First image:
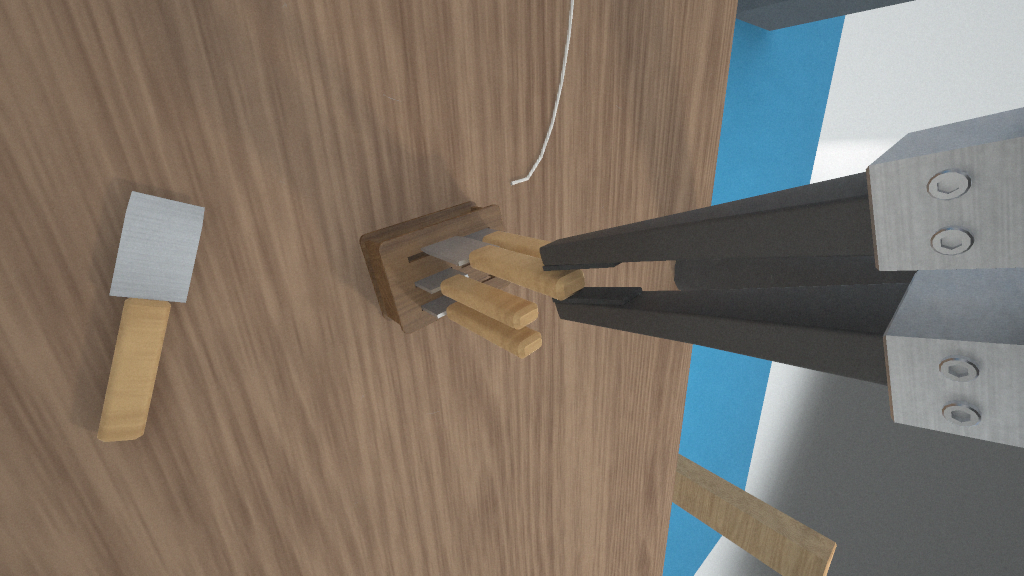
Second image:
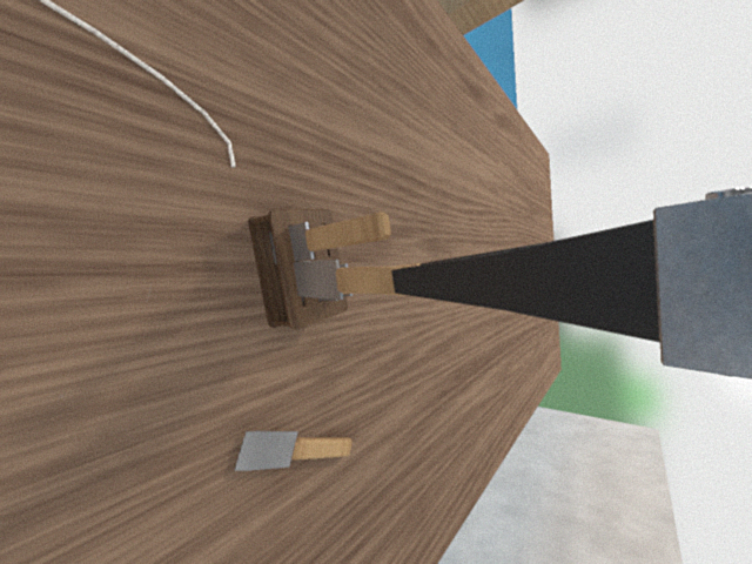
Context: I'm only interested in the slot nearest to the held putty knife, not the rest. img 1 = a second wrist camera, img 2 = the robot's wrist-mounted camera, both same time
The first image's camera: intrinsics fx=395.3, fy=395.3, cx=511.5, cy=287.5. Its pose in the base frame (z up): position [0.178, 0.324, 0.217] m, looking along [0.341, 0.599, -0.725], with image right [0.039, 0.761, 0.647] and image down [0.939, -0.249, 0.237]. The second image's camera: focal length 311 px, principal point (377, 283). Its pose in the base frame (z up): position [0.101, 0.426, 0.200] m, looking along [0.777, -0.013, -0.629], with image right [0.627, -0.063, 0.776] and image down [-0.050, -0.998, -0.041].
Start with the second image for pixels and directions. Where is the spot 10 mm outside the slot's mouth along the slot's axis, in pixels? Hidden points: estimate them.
(311, 288)
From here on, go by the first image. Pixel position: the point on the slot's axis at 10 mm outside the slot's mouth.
(437, 255)
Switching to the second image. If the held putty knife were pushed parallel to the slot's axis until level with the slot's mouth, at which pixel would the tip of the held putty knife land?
(295, 279)
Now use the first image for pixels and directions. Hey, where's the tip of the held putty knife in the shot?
(439, 242)
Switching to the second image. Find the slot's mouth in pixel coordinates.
(301, 288)
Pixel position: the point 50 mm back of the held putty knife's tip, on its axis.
(350, 279)
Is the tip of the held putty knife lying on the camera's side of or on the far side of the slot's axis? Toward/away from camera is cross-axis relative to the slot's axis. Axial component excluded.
camera's side
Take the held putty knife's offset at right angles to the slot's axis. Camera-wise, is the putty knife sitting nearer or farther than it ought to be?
nearer
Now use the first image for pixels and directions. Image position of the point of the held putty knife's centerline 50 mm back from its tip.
(490, 259)
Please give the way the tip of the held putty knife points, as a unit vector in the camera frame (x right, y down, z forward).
[-0.60, -0.23, 0.76]
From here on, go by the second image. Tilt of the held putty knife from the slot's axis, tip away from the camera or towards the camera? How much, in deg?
away, 1.0°
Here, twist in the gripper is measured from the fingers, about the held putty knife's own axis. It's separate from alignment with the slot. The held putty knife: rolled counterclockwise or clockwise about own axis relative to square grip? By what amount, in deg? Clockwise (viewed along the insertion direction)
clockwise, 0.8°
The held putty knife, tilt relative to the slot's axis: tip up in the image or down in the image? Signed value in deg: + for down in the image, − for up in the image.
-3.3
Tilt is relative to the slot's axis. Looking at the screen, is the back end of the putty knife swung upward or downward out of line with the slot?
downward
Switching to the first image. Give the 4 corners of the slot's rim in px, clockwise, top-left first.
(407, 257), (446, 242), (448, 248), (409, 263)
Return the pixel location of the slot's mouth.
(428, 252)
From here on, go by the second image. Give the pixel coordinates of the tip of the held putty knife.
(296, 279)
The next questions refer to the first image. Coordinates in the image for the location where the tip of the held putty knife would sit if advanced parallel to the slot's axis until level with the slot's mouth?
(438, 242)
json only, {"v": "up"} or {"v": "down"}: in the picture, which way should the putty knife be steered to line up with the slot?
{"v": "down"}
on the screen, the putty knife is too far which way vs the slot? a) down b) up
b
